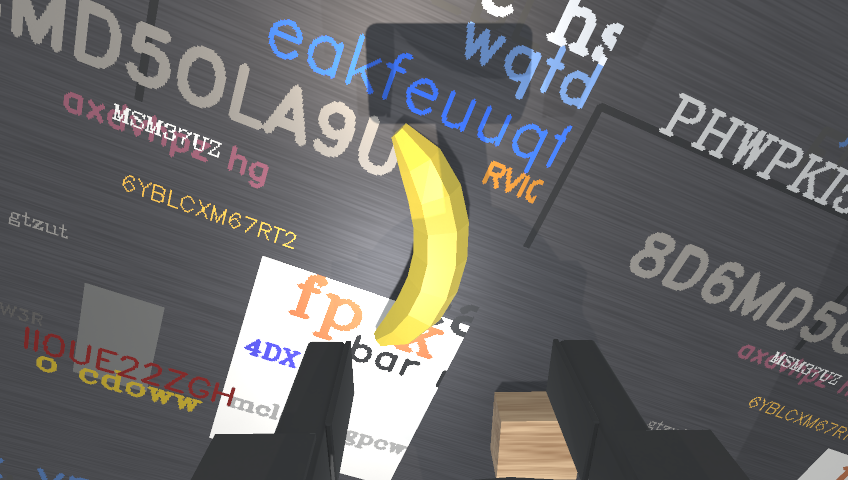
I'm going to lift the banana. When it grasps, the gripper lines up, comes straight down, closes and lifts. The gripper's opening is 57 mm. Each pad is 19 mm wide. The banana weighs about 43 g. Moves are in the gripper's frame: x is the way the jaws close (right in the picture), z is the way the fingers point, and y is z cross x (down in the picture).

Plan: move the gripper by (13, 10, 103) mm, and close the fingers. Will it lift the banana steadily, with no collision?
Yes.
